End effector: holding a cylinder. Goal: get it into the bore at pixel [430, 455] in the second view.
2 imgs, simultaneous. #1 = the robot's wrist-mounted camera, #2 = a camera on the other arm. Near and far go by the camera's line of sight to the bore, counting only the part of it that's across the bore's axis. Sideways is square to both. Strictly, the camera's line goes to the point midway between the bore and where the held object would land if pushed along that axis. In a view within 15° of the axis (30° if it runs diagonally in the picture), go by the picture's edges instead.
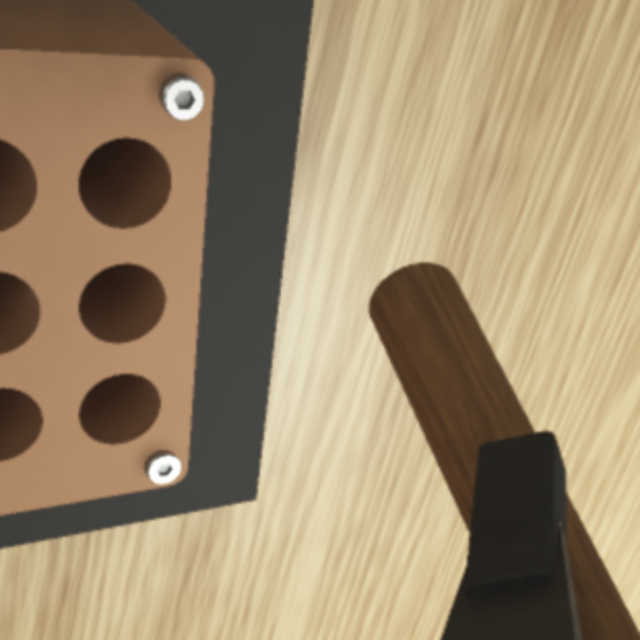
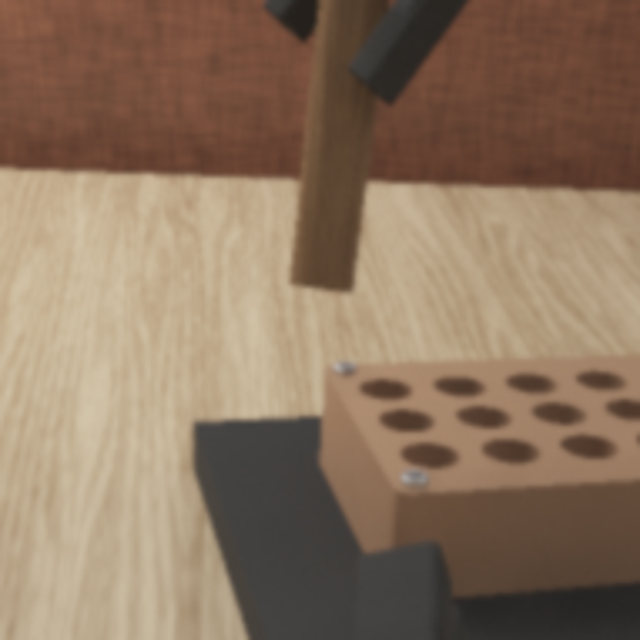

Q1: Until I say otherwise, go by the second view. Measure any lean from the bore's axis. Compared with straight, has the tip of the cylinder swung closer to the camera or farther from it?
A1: closer

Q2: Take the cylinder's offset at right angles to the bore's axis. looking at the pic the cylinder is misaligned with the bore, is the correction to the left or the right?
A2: to the right

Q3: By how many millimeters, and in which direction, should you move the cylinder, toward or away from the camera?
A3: 7.3 mm away from the camera

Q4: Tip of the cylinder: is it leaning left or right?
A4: Left.

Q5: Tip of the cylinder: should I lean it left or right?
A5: Right.

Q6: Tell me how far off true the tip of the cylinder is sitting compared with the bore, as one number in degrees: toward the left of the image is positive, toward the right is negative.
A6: 4°
